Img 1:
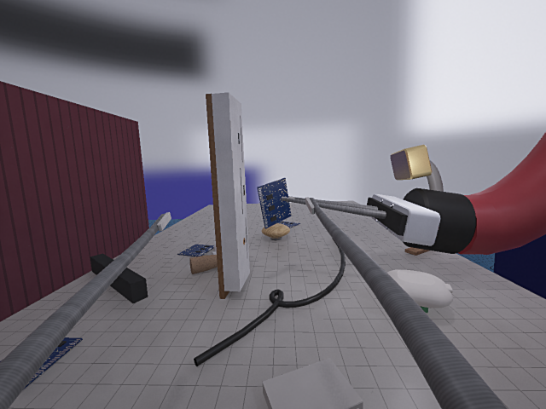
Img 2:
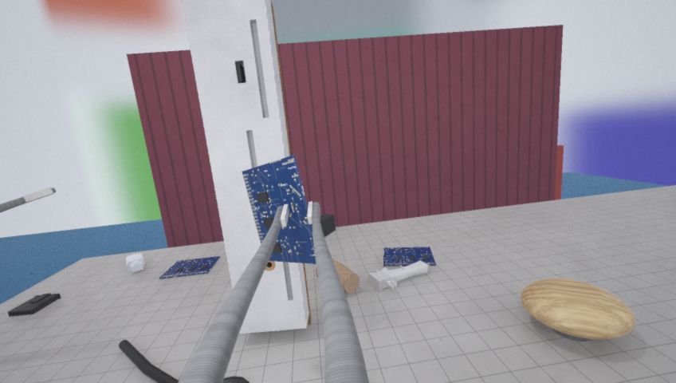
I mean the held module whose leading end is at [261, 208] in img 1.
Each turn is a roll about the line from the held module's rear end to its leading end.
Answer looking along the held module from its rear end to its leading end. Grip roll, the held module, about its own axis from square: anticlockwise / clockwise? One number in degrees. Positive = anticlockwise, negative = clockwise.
10

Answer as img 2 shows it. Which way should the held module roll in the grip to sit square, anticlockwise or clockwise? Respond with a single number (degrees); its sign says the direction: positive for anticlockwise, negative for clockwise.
-10

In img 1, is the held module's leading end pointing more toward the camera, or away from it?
toward

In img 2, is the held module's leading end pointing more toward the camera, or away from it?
away
